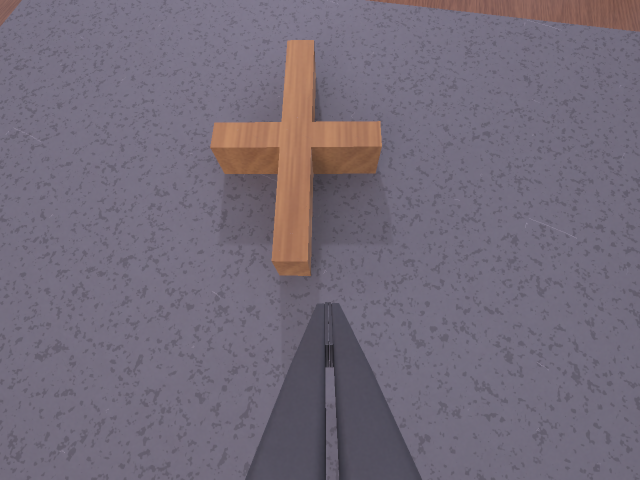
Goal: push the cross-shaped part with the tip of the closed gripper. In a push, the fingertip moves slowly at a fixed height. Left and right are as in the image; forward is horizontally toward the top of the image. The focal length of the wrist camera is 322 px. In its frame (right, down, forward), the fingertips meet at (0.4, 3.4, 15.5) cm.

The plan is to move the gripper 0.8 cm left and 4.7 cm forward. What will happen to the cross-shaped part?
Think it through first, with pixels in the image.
The push goes from (328, 310) to (311, 221).
In the image, it goes mostly up.
The center of mass is at (298, 149). Projected to the push's height, it's at (296, 140).
The push's line passes through the center of mass.
Pushing up, through the center of mass, slides it with almost no turn.
Answer: It slides along with almost no turn.
